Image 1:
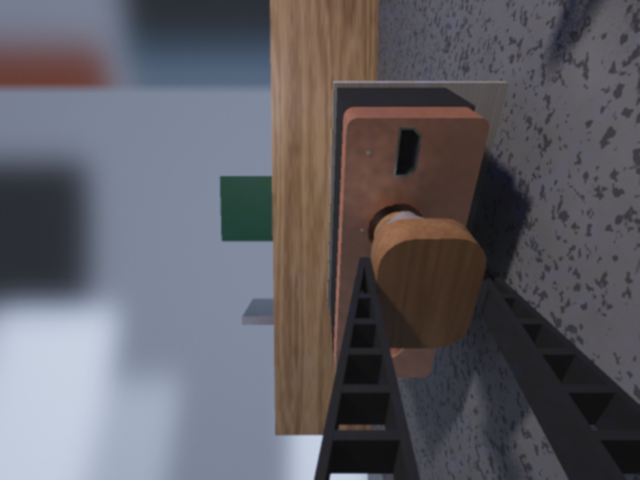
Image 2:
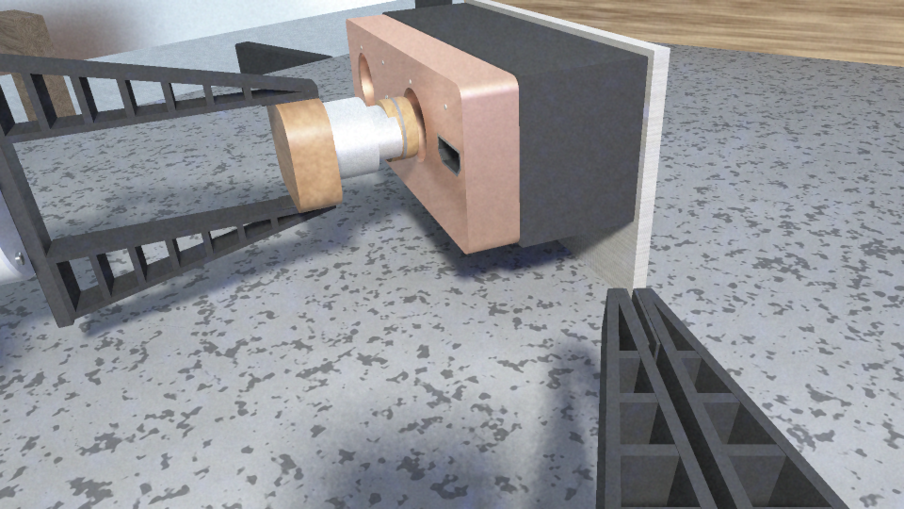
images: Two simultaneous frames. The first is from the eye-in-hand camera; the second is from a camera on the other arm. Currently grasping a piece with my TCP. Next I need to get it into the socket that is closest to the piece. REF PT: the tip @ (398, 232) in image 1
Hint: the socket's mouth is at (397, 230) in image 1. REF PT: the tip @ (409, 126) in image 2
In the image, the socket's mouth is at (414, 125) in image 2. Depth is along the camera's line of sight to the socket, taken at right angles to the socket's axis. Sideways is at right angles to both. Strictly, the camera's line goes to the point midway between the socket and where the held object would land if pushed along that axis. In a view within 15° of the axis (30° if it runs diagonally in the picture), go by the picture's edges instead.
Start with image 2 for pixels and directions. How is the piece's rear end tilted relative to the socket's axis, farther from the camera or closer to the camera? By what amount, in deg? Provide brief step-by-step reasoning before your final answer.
If it were straight, the piece would be seen about 75° from end-on
It's seen about 74° from end-on
Its rear end leans 75 - 74 = 1° closer to the camera, so its tip points farther from the camera
Answer: Closer, 1°
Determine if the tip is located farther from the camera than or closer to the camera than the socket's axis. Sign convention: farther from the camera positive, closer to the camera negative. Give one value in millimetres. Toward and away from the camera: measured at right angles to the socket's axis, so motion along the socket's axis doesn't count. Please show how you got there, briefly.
Image 2: tip at (409, 126), socket at (414, 125)
Image 1: tip at (398, 232), socket at (397, 230)
Let g be the gap along the axis, d the offset away from image 2's camera, and s the offset downward in image 2
s ≈ 0.1 mm
In image 2 it looks 2.3 mm out along the axis: 0.96 g + 0.27 d = 2.3
In image 1 it looks 1.6 mm out along the axis: 0.54 g + 0.84 d + 0.09 s = 1.6
Solving: g = 2.3 mm, d = 0.4 mm
Answer: +0.4
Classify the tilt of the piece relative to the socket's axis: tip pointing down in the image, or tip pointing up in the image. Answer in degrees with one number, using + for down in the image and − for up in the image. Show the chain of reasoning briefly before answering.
Tip at (409, 126)
50 mm back along its center line: (297, 147)
If it were straight, that would be at (297, 145)
The difference has a component of 2.2 px down in the image
At about 2.41 px/mm, that's 2.2 / 2.41 = 0.9 mm
Its rear end leans asin(0.9 / 50) = 1° that way, so its tip points up in the image
Answer: -1
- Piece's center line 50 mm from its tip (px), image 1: (422, 288)
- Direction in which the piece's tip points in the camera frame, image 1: [-0.01, -0.50, 0.87]
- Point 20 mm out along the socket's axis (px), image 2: (370, 132)
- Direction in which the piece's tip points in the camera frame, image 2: [0.93, -0.24, 0.30]
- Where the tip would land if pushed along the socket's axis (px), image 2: (414, 125)
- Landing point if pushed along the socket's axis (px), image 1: (397, 230)
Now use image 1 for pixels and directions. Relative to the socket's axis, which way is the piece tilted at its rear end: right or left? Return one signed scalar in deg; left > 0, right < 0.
-1
